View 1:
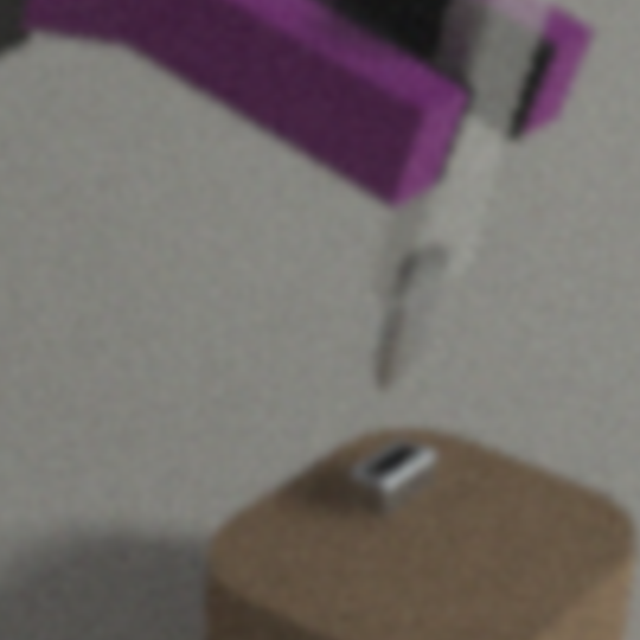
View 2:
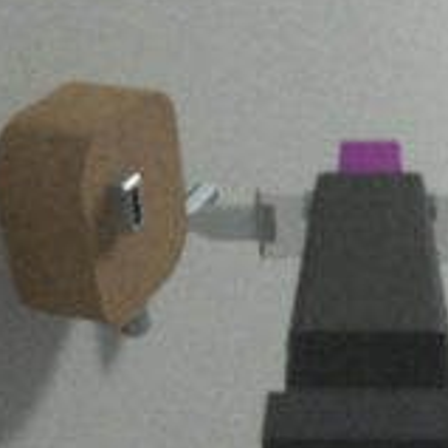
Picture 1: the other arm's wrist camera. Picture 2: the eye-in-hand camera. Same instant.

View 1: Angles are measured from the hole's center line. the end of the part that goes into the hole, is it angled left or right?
left

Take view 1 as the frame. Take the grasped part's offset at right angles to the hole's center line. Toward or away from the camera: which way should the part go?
Away from the camera

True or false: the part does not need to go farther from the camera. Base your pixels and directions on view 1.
False

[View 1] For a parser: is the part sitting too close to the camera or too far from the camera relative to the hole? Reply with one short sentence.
It is too close to the camera.

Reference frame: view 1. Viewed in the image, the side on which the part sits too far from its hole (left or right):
Left

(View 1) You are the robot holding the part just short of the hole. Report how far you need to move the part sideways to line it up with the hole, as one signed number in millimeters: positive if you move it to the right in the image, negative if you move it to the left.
+1 mm

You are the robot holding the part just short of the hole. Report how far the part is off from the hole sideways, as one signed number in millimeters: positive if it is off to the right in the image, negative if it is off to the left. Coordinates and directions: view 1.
-1 mm

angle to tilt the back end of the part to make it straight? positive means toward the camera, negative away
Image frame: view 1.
-4°

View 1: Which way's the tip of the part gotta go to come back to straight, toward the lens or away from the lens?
Toward
